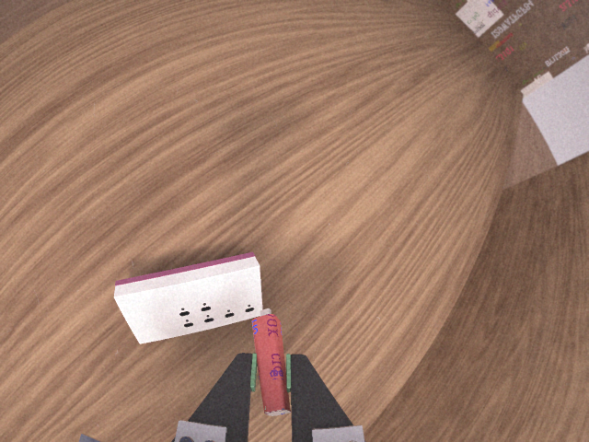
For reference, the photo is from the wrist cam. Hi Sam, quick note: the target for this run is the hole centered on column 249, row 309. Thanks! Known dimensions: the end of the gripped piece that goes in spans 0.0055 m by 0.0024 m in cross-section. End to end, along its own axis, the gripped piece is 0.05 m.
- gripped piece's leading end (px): [265, 310]
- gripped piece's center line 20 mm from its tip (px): [269, 347]
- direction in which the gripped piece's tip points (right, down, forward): [-0.15, -0.60, 0.79]
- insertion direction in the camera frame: [-0.41, -0.46, 0.78]
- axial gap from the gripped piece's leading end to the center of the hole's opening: 43.7 mm
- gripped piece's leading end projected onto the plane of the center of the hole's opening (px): [240, 259]
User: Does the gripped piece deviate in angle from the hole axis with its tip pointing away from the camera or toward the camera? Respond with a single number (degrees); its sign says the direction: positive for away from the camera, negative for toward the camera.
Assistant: -4
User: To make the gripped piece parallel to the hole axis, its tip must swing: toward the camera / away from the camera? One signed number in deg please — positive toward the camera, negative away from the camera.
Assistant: -4
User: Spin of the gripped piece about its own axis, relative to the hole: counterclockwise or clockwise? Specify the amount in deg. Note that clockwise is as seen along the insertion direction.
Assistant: Unclear from this view: probably between 13° clockwise and 28° counterclockwise. A closer look or another angle would help.
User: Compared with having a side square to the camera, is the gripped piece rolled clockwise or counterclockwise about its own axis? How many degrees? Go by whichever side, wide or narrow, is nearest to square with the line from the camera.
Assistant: Unclear from this view: somewhere between 7° counterclockwise and 48° counterclockwise. I'd look again from closer, or from another side.
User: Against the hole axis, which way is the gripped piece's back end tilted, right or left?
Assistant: left
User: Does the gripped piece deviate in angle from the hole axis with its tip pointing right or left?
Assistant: right
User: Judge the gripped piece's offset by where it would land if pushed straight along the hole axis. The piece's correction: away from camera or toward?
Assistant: Away from the camera.
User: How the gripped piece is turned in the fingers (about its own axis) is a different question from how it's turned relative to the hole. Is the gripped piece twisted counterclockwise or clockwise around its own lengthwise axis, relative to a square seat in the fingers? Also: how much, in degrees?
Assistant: Unclear from this view: probably between 16° counterclockwise and 57° counterclockwise. A closer look or another angle would help.
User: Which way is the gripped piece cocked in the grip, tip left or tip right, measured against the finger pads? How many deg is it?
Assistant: left, 8°
